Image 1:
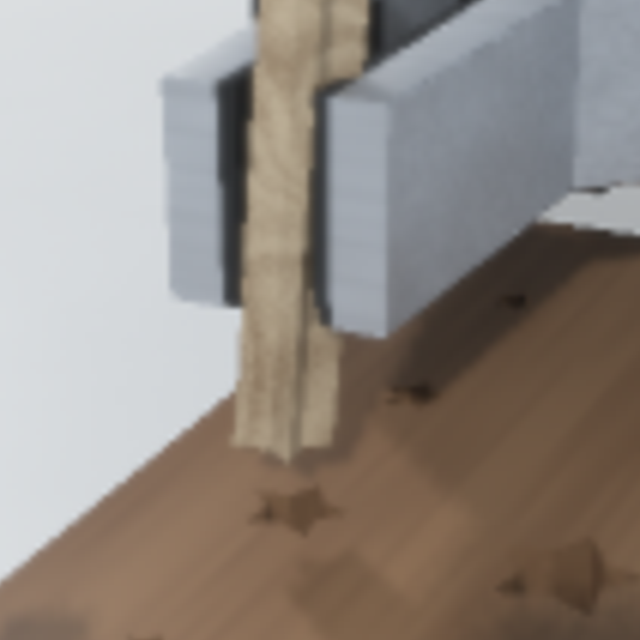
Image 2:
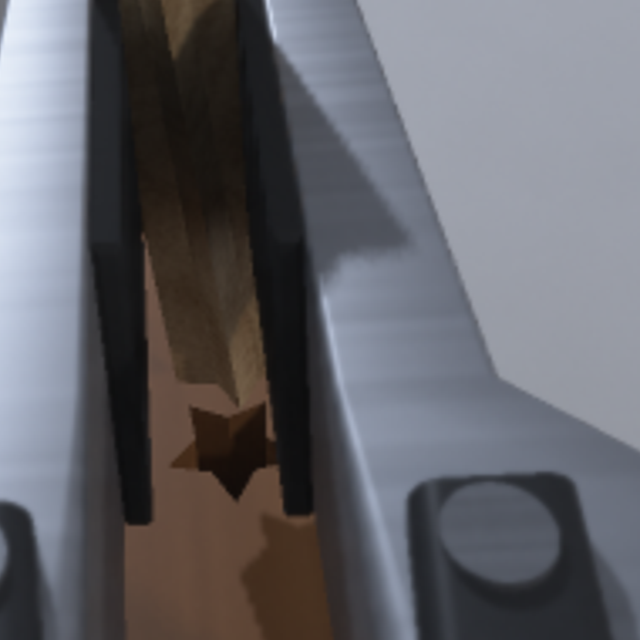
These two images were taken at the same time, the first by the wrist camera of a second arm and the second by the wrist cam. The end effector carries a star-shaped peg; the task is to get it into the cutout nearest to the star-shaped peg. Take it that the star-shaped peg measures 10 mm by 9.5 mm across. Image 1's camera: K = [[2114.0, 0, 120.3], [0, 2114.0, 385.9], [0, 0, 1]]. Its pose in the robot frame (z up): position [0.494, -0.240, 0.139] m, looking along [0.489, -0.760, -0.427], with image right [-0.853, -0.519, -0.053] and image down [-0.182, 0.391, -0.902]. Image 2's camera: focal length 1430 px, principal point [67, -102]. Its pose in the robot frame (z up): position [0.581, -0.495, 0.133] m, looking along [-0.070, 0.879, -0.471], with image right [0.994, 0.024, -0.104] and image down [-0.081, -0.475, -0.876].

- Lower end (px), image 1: [279, 442]
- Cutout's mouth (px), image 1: [295, 509]
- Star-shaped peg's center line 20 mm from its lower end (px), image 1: [292, 261]
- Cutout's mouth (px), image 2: [231, 446]
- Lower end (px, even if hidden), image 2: [236, 365]
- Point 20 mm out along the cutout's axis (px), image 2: [218, 269]
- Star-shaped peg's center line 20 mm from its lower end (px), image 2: [201, 180]
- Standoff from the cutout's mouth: 8.2 mm
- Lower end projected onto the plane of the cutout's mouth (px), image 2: [241, 433]
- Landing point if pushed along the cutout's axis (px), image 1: [281, 513]
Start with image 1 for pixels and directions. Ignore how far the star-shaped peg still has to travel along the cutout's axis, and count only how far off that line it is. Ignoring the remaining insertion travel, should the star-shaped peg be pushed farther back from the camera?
Yes.
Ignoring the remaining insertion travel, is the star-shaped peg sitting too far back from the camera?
No.
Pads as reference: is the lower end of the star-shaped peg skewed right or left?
Left
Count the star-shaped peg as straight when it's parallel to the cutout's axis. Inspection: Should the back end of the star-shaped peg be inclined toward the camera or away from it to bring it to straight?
The back end should be inclined 2.1° away from the camera.
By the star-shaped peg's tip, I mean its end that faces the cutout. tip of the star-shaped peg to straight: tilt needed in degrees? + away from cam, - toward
-2.1°
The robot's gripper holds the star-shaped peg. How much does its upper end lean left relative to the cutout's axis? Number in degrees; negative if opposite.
-4.6
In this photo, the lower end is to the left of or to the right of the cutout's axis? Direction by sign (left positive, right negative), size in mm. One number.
1.4
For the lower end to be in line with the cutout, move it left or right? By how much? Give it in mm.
Right, 1.4 mm
